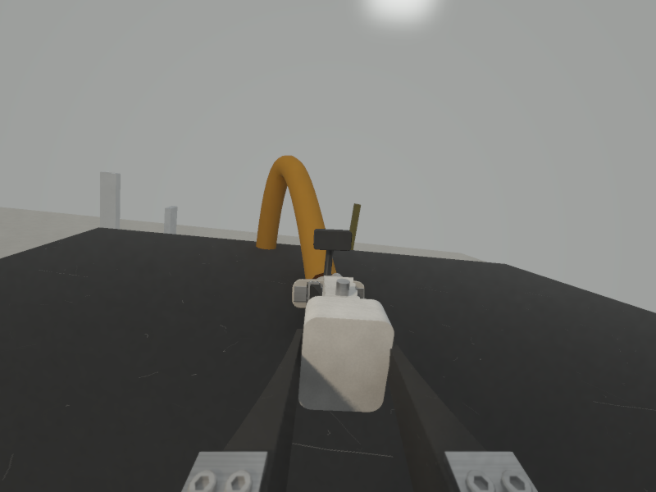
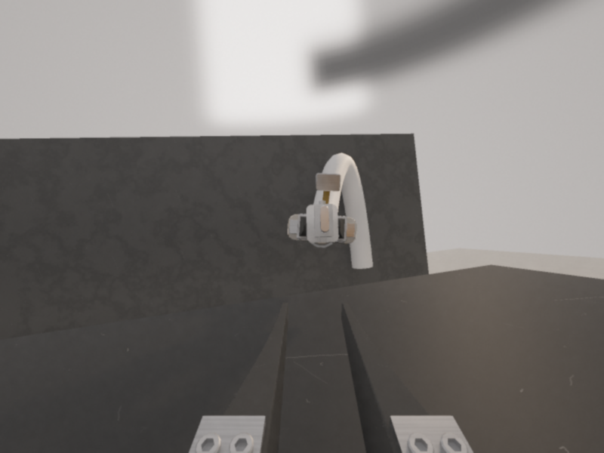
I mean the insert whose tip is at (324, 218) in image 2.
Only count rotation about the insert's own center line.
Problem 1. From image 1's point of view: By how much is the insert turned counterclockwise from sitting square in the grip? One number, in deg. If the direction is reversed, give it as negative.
-5

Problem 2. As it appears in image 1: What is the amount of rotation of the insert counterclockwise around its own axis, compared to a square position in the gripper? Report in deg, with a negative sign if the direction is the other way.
-5

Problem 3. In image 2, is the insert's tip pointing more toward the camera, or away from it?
toward

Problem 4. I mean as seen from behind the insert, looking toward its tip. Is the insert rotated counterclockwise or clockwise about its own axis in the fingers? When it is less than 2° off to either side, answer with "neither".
clockwise
